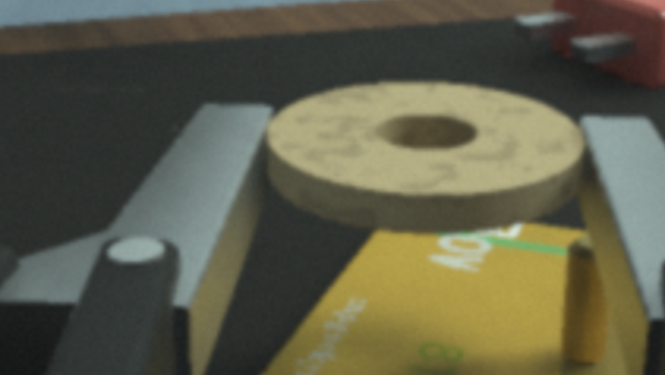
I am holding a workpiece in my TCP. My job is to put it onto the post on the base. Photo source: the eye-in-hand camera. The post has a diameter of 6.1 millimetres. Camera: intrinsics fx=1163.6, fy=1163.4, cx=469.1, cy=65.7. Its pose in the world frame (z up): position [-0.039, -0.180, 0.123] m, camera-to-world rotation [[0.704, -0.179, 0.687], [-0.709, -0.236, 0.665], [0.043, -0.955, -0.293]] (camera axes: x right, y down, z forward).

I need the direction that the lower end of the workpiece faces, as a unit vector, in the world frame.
[0.00, 0.00, -1.00]
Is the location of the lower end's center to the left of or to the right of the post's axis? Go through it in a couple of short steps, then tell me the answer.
Lower end at (425, 168), post at (592, 241)
Gap along the axis ≈ 10.0 mm
Pushed straight on, it lands at (423, 241)
Its miss has a component of 168.9 px to the left
Scale that way ≈ 7.87 px/mm
Offset = 168.9 / 7.87 = 21.5 mm
So: Left
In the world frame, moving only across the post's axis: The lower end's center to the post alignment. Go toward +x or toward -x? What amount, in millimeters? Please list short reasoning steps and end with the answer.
Move to the right ≈ 21.5 mm, along [0.66, -0.75, 0.00]
Move away from the viewer ≈ 3.2 mm, along [0.75, 0.66, 0.00]
x: 21.5 × 0.66 + 3.2 × 0.75 = 16.6 mm
So: +x, 16.6 mm
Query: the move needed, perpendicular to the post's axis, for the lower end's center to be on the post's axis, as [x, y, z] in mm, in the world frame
[16.6, -14.0, 0.0]
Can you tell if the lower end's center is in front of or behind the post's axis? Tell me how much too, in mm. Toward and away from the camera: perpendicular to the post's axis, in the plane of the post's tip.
In front, 3.2 mm
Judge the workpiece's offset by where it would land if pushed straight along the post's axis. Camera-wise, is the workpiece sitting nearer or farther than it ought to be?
nearer
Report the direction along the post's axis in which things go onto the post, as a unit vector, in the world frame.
[0.00, 0.00, -1.00]
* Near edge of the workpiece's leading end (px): (408, 235)
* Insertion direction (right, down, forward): [-0.04, 0.96, 0.29]
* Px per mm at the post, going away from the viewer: 3.4
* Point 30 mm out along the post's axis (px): (610, 15)
